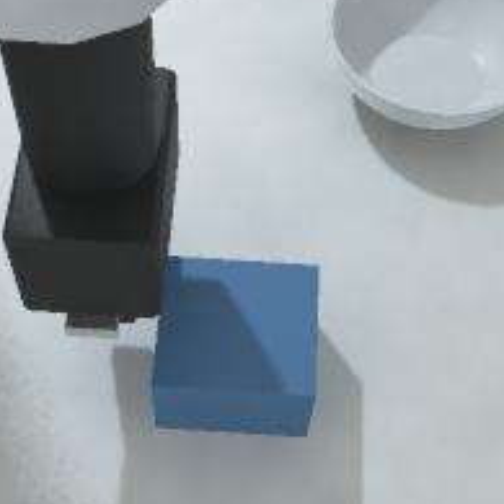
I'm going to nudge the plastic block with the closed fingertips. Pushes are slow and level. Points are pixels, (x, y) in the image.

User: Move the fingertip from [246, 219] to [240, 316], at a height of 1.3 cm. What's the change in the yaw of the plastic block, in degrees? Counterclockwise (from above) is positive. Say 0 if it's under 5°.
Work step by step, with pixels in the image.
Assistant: In the image, it goes mostly down.
The center of mass is at [236, 347]. Projected to the push's height, it's at [236, 354].
The push's line passes through the center of mass.
Pushing down, through the center of mass, slides it with almost no turn.
Answer: 0
